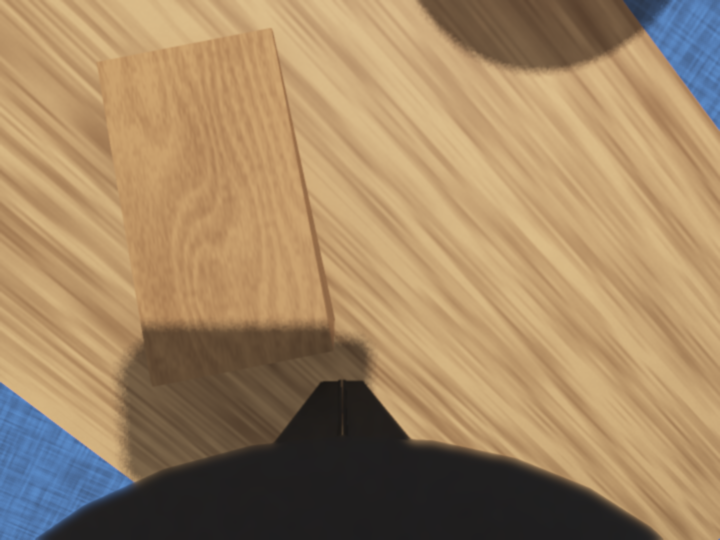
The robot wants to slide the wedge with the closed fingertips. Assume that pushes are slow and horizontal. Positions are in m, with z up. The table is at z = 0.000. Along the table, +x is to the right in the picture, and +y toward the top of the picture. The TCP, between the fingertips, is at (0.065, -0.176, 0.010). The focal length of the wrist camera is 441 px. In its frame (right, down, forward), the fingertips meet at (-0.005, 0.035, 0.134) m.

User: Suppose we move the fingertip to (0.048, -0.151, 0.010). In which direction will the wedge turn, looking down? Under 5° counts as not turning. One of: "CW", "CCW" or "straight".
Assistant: straight

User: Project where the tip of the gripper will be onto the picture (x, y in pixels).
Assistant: (283, 308)

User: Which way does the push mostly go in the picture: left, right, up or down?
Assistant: up

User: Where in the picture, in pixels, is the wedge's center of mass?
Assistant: (229, 242)

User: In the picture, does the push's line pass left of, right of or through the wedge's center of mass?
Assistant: Through it
